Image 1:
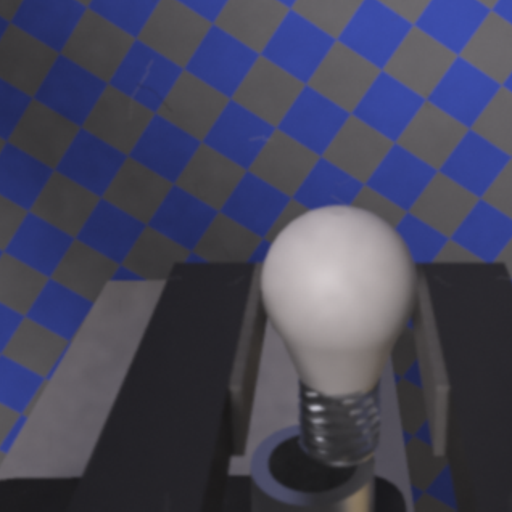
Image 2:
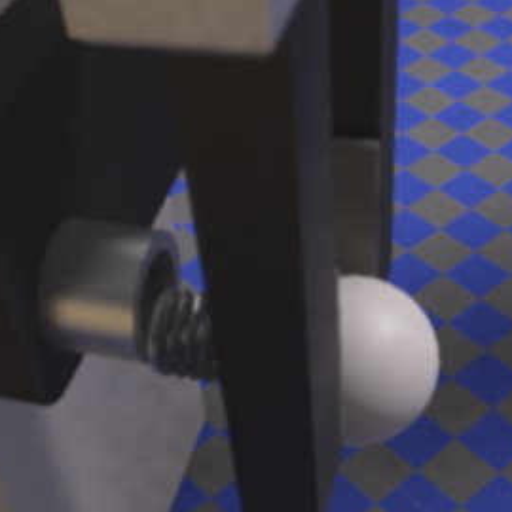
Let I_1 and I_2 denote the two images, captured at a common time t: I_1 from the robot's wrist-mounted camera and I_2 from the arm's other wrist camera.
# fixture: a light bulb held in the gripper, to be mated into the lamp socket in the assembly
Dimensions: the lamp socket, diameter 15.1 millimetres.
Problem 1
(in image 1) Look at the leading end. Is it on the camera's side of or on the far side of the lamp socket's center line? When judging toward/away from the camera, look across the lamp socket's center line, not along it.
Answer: Far side
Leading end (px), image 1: x=339, y=442
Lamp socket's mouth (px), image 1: x=312, y=461
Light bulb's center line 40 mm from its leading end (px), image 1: x=339, y=223
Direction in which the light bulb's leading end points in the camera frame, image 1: [0.00, 0.97, 0.26]
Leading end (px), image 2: x=162, y=330
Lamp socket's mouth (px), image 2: x=158, y=297
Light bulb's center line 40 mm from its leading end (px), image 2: x=422, y=372
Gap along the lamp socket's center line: 2.1 mm
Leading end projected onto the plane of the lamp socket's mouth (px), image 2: x=150, y=328
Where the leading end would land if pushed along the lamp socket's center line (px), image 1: x=339, y=452
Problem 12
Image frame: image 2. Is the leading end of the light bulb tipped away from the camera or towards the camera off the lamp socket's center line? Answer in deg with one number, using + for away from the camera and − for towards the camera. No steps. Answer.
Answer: 0
